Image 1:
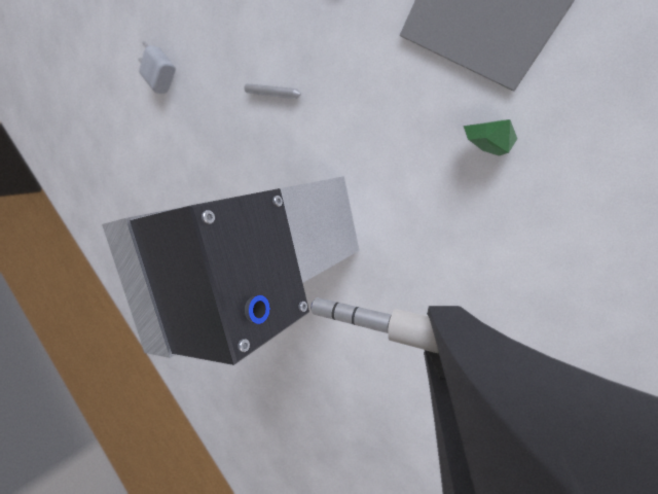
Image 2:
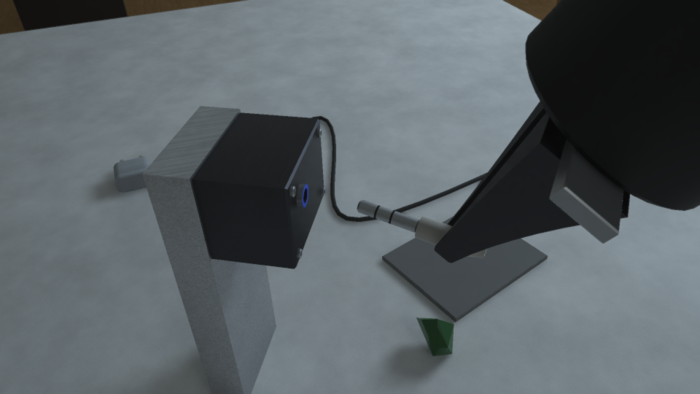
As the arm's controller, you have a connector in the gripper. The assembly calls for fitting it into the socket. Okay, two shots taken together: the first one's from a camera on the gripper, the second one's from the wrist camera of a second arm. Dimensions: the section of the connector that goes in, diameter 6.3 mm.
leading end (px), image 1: (313, 305)
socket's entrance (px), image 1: (259, 309)
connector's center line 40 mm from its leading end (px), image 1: (423, 332)
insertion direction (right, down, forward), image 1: [-0.81, 0.08, 0.58]
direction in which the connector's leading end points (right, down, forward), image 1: [-0.89, -0.14, 0.44]
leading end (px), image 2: (359, 205)
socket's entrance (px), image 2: (305, 195)
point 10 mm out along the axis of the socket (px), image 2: (325, 197)
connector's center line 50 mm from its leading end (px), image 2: (461, 241)
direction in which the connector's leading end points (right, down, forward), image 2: [-0.90, -0.32, 0.29]
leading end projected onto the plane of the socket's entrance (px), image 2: (306, 200)
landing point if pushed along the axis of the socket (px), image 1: (264, 304)
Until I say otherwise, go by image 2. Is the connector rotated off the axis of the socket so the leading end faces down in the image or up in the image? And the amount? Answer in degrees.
up, 13.3°
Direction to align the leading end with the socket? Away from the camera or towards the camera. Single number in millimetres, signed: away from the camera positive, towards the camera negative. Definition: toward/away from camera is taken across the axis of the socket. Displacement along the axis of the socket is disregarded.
-2.7
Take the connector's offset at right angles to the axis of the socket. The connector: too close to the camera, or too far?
Too far
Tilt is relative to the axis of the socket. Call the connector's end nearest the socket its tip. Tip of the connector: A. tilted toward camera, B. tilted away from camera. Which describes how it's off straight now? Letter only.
B
